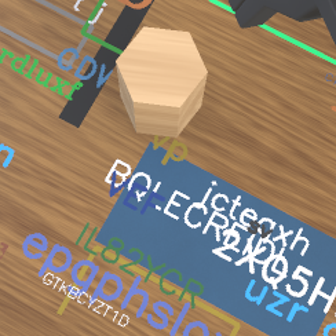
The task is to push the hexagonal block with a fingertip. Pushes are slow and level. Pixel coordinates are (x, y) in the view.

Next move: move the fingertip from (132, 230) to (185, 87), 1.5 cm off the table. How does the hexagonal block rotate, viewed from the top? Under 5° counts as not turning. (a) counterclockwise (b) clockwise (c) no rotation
a
